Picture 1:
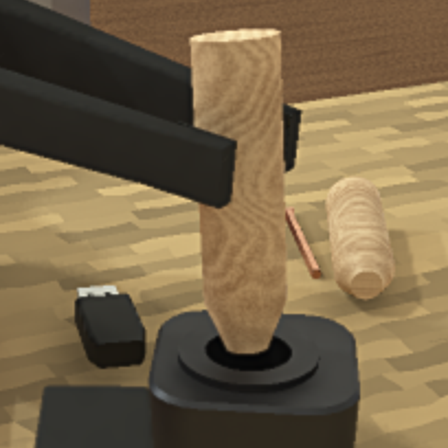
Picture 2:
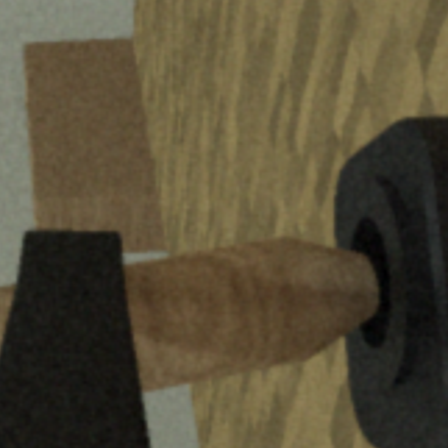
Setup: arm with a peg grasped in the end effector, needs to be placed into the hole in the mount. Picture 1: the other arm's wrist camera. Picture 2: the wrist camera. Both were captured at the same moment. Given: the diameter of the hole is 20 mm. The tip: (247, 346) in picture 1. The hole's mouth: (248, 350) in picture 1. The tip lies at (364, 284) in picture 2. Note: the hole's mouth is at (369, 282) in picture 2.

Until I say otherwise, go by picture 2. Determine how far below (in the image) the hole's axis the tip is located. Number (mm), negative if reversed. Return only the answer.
0.3
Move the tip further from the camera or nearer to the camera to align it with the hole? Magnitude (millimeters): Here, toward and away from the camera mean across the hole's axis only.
Further, 0.3 mm
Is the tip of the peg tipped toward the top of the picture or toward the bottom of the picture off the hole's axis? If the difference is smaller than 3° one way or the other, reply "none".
Up
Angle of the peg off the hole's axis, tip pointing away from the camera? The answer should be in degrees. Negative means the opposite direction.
6
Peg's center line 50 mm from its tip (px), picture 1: (238, 128)
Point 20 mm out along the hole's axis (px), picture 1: (252, 270)
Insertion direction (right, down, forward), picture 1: [0.02, 0.87, 0.50]
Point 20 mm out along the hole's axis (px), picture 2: (237, 290)
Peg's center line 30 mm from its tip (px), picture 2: (172, 320)
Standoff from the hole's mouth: 0.9 mm
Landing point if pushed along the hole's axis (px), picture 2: (370, 284)
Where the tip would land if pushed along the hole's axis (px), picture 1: (247, 349)
